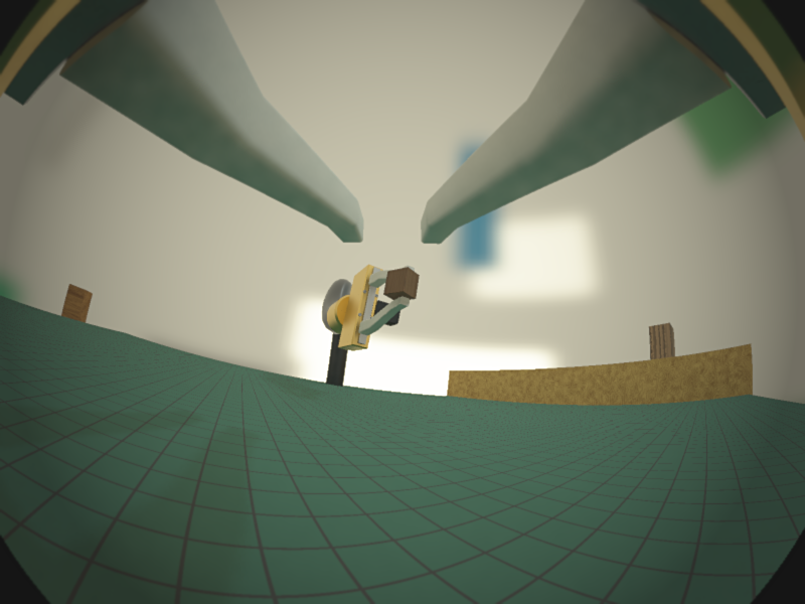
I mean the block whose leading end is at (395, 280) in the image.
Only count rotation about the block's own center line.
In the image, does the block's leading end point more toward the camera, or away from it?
toward
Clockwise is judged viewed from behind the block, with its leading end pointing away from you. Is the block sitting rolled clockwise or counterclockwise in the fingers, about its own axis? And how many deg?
clockwise, 0.3 degrees
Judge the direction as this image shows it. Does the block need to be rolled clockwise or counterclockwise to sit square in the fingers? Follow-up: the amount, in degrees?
clockwise, 0.3 degrees
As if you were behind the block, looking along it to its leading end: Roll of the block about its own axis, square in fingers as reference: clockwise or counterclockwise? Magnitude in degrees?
clockwise, 0.3 degrees
